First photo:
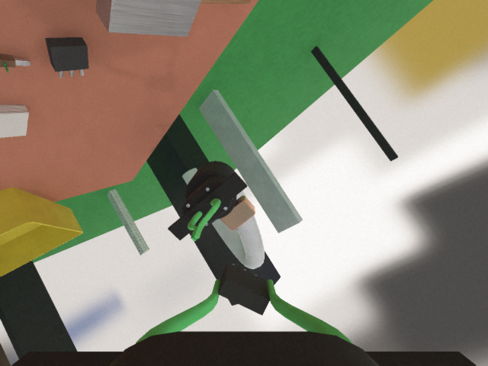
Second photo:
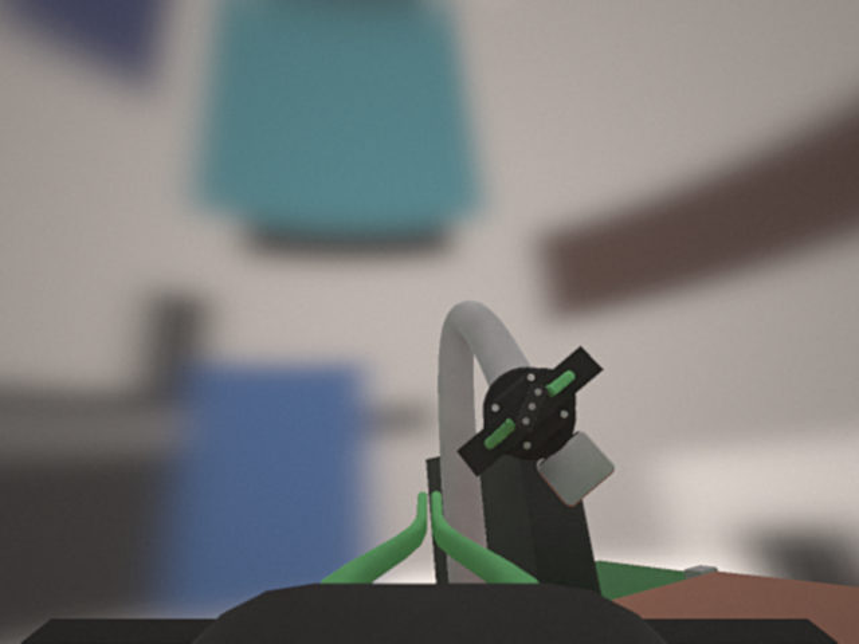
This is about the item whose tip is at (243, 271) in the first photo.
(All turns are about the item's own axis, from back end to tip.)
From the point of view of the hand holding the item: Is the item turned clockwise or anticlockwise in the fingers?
Clockwise

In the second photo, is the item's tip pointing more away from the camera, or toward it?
Toward

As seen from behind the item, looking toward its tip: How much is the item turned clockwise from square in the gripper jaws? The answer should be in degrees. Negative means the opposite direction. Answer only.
26

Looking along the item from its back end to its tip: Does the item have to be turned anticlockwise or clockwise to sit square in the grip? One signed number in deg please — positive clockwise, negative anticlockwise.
-26
